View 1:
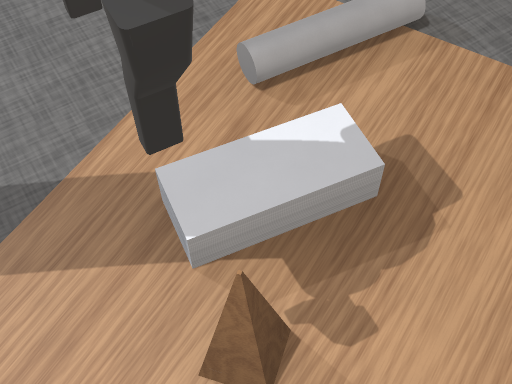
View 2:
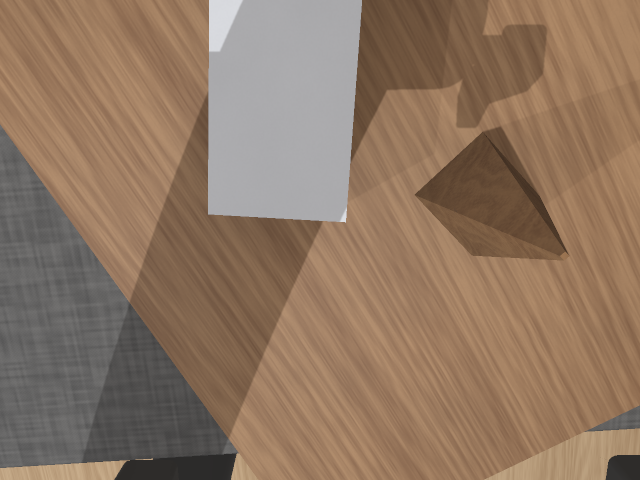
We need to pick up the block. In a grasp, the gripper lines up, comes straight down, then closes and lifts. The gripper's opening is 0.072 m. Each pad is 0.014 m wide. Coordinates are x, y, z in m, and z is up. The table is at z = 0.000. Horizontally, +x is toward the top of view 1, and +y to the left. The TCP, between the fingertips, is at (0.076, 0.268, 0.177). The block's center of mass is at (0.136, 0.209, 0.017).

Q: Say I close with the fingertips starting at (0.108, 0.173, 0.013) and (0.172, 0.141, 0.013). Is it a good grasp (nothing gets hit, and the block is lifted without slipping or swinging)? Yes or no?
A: No
